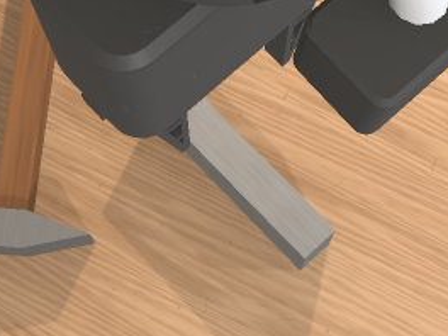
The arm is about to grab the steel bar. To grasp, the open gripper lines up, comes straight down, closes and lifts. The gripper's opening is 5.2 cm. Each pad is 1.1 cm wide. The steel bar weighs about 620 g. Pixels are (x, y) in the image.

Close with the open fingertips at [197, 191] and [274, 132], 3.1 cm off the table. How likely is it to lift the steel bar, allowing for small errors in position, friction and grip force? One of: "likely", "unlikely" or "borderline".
borderline
